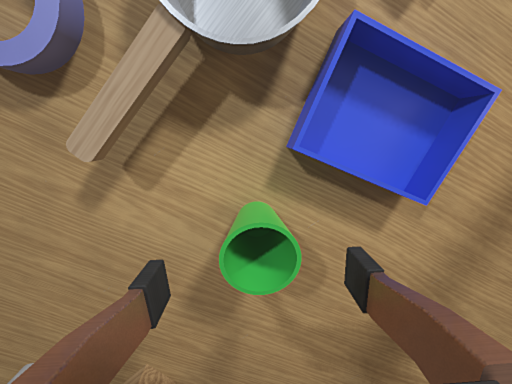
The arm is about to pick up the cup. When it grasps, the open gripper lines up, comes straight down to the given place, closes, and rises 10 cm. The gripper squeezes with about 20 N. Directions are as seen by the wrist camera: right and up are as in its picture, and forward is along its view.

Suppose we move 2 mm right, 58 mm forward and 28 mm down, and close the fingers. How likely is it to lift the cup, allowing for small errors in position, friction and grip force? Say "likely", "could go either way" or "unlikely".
could go either way
